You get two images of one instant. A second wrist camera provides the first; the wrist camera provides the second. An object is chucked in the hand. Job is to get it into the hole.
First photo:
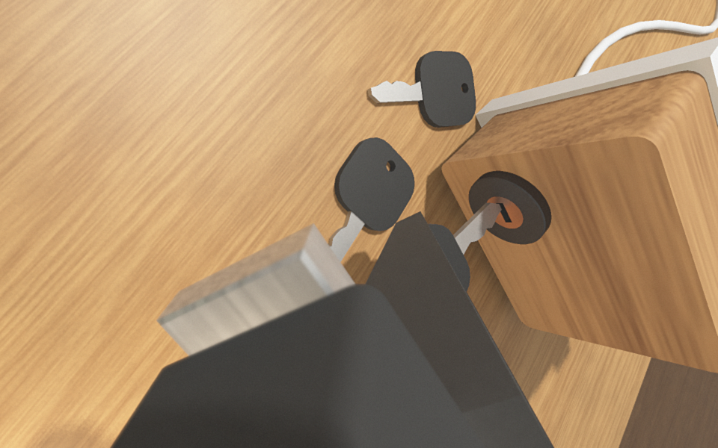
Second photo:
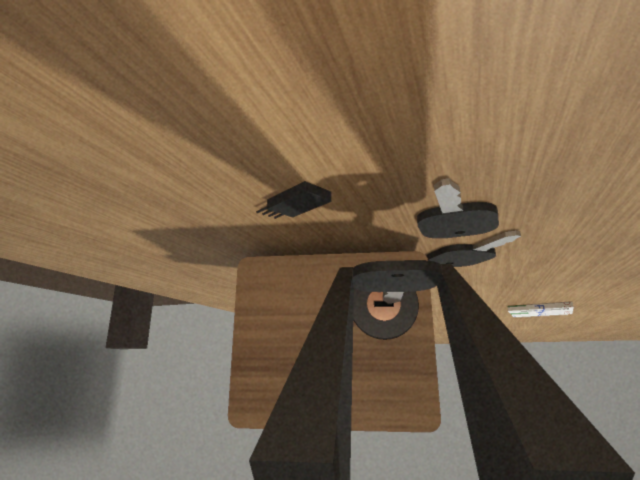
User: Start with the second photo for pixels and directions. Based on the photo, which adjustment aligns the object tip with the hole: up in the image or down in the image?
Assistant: Down

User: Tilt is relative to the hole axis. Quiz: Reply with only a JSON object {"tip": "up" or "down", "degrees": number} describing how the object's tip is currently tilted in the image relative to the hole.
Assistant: {"tip": "down", "degrees": 3}

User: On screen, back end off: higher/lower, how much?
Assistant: Higher, 3°

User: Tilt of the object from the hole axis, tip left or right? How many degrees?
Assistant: 1 degree left
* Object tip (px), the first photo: [497, 206]
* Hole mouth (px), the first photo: [504, 212]
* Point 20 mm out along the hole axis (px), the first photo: [470, 250]
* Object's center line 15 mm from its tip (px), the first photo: [471, 233]
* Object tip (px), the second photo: [390, 300]
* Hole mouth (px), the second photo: [383, 303]
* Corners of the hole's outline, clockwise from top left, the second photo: [373, 300], [393, 300], [394, 306], [373, 307]
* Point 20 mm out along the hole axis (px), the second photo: [384, 295]
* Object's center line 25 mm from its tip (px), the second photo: [393, 286]
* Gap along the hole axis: 0.2 mm
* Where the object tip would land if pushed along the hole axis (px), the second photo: [390, 300]
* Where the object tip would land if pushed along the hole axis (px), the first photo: [498, 206]

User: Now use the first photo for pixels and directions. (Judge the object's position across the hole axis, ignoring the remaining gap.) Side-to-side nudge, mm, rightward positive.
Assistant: 2.8 mm

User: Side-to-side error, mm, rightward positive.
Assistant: -2.8 mm
